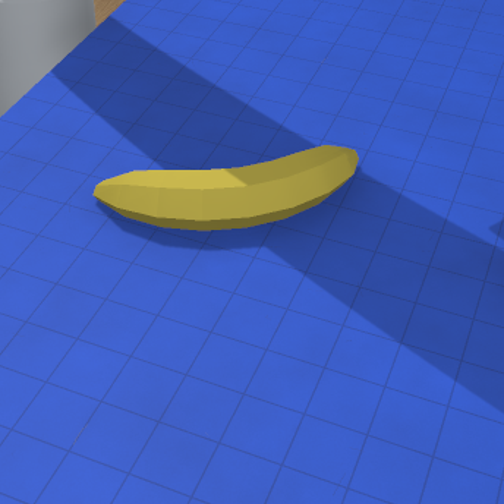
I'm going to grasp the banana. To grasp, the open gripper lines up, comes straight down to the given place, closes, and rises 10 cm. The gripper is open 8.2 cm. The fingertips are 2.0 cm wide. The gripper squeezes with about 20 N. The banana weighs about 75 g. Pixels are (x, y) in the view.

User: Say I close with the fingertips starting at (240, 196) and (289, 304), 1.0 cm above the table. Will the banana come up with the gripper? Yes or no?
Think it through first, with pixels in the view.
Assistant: Way in: a finger hits the banana at (238, 168).
Answer: No
